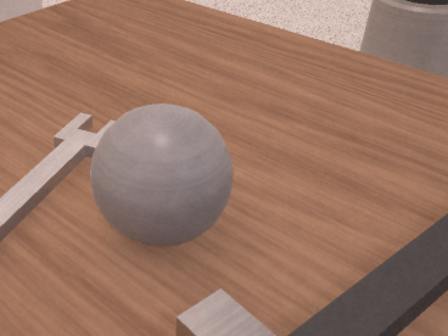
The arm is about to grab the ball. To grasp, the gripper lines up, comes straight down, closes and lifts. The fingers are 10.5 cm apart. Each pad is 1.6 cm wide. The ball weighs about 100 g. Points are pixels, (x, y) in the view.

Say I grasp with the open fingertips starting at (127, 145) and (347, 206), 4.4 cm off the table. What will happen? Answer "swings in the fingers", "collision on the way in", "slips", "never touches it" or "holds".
collision on the way in
